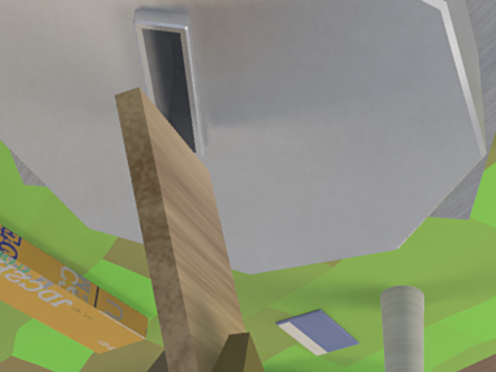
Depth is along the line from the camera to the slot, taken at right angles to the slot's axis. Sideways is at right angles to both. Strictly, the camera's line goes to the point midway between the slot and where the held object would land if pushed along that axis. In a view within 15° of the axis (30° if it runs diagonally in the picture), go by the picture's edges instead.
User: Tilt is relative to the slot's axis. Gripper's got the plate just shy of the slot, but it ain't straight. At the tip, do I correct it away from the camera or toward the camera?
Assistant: Away
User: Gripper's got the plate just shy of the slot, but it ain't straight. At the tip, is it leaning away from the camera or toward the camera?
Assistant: Toward
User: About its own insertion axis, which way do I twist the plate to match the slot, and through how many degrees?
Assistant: Clockwise, through 20 degrees.
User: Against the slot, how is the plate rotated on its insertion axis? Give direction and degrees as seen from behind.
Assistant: Anticlockwise 20°
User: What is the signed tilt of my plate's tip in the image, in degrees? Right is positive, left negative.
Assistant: -16°
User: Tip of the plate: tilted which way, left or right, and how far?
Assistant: 16° to the left
